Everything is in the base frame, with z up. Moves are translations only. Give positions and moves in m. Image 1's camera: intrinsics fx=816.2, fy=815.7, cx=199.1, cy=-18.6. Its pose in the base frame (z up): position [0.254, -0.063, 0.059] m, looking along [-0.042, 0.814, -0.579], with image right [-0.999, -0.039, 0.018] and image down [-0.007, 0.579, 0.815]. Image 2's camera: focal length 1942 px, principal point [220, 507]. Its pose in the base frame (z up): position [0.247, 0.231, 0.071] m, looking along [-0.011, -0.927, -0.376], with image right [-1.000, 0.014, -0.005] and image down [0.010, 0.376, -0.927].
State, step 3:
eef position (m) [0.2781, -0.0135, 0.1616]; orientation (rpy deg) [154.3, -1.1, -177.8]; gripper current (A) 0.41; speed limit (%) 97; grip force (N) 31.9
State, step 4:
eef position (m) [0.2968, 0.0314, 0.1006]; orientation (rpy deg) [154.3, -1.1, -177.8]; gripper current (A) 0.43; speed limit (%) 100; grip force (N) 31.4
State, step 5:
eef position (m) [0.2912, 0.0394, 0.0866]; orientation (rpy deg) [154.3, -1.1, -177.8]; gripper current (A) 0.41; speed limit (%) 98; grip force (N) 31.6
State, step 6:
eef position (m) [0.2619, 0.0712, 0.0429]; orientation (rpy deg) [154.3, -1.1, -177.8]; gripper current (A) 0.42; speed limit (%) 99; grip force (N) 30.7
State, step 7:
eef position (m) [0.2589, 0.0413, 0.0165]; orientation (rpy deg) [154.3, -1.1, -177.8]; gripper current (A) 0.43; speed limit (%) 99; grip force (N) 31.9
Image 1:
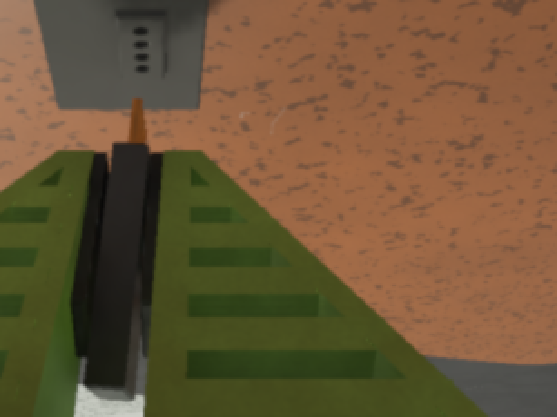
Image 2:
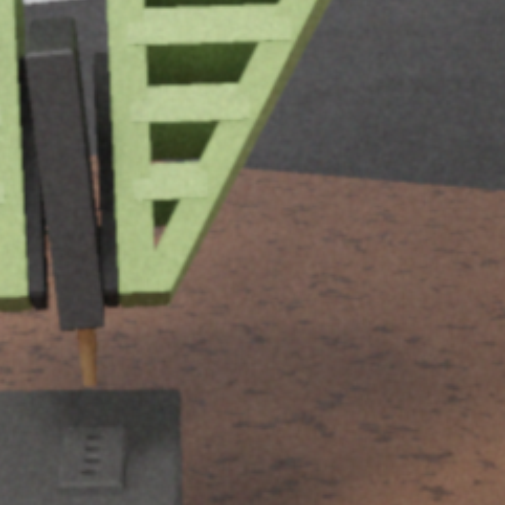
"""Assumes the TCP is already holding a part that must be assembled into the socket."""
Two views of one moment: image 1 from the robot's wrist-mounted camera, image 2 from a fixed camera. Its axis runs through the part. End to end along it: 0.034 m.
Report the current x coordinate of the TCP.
0.2589 m
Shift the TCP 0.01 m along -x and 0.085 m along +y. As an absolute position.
[0.2489, 0.1263, 0.0165]
